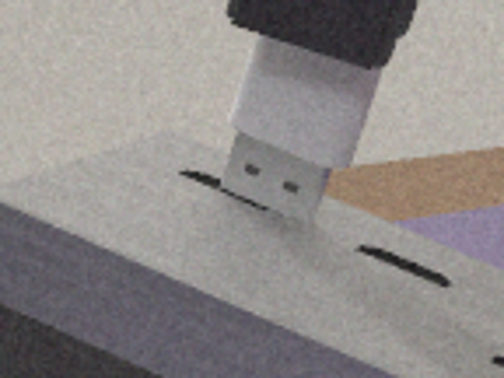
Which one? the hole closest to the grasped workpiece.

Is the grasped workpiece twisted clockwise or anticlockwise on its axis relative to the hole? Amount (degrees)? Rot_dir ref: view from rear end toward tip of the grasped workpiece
0 degrees

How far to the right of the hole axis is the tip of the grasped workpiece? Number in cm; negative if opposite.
+0.60

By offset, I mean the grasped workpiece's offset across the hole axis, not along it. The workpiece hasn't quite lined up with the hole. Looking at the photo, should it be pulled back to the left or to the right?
It should be pulled back to the left.

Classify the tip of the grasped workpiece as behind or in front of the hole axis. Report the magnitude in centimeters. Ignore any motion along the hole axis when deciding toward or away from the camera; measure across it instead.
0.24 cm in front

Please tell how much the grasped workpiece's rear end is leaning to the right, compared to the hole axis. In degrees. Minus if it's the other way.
+1

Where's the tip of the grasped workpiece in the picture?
[268, 204]

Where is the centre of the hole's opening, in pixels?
[228, 189]

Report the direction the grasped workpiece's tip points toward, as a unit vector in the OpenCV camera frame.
[-0.33, 0.92, 0.20]

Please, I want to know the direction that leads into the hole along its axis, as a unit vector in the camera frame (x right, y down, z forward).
[-0.31, 0.92, 0.25]

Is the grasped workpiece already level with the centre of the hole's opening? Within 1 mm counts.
Yes

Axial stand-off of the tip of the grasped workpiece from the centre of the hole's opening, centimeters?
0.03 cm

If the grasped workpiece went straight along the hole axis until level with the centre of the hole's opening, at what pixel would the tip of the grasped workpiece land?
[268, 206]

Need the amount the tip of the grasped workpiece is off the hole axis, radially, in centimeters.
0.64
